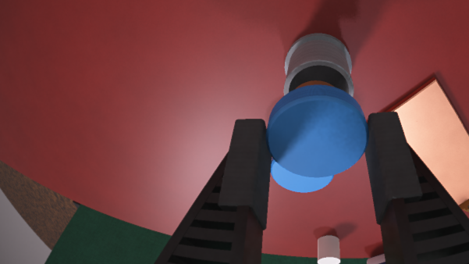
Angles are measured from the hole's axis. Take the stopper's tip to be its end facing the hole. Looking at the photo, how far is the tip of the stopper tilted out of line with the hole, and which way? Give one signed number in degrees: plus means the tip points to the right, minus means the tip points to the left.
-2°
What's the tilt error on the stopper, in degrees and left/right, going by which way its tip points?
2° left
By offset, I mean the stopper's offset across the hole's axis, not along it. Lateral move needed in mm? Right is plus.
1 mm
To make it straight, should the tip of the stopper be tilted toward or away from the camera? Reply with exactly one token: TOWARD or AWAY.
TOWARD
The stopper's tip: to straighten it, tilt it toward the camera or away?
Toward, by 2°.
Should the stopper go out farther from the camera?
No
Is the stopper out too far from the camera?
Yes
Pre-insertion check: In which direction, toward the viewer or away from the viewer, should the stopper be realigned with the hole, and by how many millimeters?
Toward the viewer, 3 mm
